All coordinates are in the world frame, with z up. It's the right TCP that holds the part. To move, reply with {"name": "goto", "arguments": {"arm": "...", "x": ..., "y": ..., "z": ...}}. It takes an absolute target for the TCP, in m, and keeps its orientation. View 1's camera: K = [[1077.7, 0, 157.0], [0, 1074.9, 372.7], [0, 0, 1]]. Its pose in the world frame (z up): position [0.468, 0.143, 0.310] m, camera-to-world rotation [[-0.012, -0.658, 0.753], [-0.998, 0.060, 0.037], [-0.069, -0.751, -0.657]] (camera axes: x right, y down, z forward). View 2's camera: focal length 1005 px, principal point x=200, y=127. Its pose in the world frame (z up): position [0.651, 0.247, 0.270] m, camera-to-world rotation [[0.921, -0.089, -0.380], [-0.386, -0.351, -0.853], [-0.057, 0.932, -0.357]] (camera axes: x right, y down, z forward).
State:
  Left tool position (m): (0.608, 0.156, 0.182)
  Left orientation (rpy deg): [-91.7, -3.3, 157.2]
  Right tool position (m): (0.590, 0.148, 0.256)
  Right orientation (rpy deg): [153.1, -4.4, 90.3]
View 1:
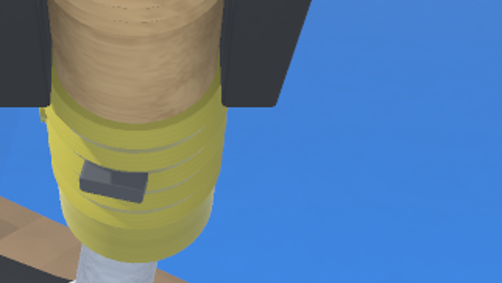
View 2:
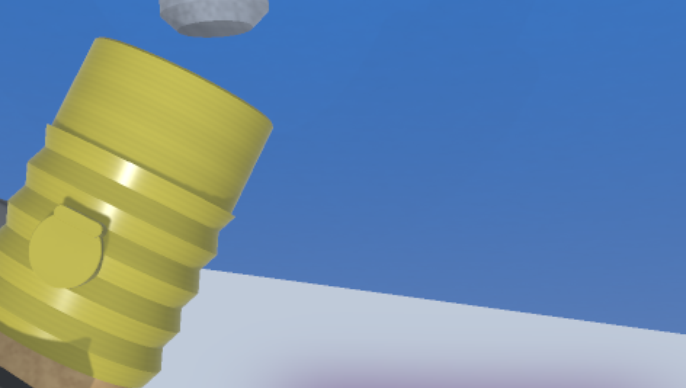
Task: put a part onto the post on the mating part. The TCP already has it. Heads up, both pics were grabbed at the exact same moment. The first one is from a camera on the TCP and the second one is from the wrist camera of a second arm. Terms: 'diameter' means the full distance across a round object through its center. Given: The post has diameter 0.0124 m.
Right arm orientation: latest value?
[153.1, -4.4, 90.3]

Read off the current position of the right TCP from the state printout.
(0.590, 0.148, 0.256)

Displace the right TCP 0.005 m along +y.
{"name": "goto", "arguments": {"arm": "right", "x": 0.590, "y": 0.153, "z": 0.256}}

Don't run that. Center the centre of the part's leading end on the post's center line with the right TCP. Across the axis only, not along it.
{"name": "goto", "arguments": {"arm": "right", "x": 0.594, "y": 0.148, "z": 0.256}}
